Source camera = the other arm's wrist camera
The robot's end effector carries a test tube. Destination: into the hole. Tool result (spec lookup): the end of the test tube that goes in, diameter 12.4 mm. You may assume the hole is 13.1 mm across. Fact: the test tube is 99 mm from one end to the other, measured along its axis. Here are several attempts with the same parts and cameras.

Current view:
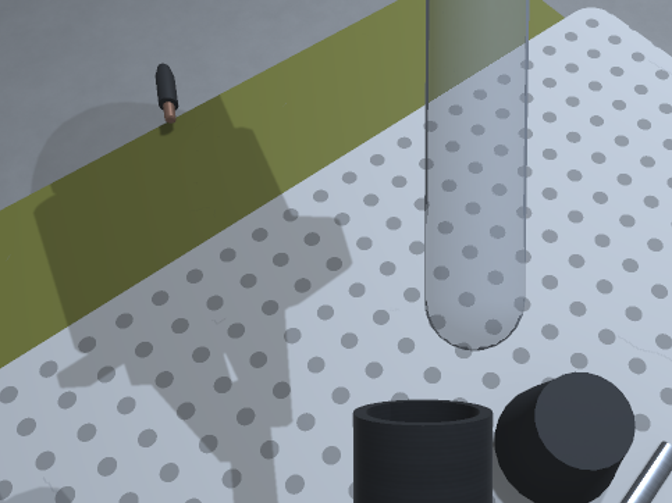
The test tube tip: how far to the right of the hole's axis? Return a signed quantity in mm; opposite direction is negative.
6.0

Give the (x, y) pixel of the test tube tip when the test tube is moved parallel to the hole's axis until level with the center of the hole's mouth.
(473,401)

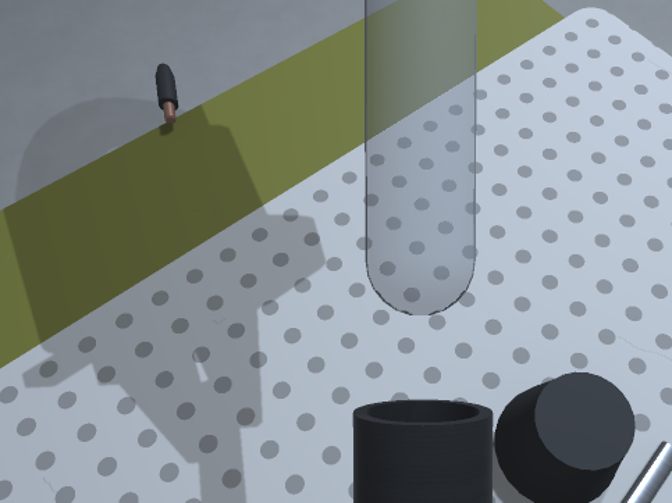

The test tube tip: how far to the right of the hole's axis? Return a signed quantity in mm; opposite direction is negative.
-0.3

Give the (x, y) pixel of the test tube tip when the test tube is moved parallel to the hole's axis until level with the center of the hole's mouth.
(420,410)
